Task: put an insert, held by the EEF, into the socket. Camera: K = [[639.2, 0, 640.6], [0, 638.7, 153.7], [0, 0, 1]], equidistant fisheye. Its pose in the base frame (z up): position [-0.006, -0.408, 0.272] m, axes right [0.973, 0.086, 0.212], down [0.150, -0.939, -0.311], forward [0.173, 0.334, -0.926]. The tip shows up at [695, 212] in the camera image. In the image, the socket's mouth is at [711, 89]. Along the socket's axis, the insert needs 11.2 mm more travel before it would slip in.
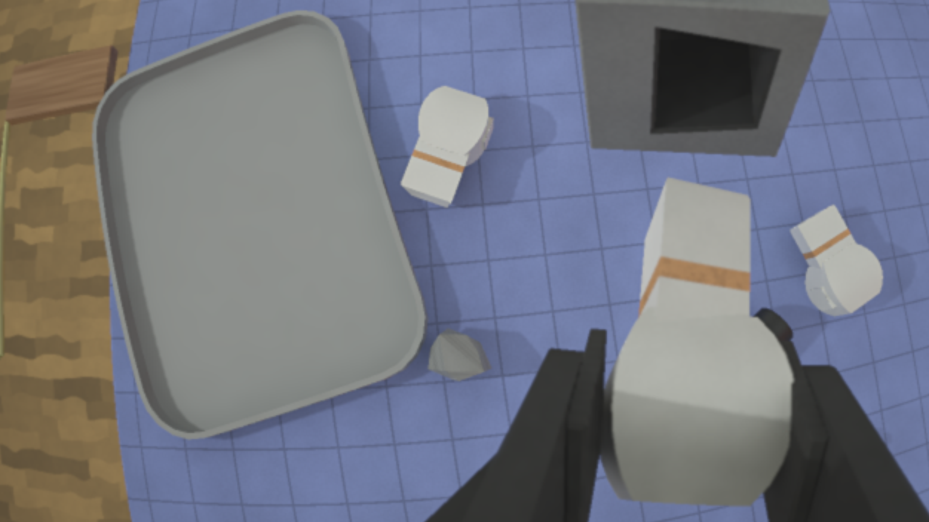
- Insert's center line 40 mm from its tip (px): [681, 474]
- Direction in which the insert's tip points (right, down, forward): [0.08, -0.86, 0.51]
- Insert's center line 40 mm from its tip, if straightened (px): [690, 474]
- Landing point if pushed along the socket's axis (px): [696, 150]
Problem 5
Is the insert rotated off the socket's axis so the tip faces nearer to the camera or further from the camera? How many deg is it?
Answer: Further, 1°
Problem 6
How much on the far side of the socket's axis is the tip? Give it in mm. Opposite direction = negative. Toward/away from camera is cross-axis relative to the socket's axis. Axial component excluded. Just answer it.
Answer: 17.2
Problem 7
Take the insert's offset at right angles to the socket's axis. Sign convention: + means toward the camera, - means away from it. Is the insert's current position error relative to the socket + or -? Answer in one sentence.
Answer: The error is -.
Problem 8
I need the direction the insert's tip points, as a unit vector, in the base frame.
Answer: [0.04, 0.98, -0.19]
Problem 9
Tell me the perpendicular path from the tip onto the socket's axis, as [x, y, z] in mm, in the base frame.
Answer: [-3.1, 3.1, 16.8]
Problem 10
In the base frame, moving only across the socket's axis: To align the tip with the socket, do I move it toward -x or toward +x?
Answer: -x
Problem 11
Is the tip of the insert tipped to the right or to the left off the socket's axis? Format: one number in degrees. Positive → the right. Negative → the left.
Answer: 2
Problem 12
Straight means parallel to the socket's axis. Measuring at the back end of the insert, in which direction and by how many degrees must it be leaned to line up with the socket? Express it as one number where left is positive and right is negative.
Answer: -2°
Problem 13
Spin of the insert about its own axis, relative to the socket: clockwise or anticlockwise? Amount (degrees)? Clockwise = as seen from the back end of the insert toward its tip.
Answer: Clockwise, 7°
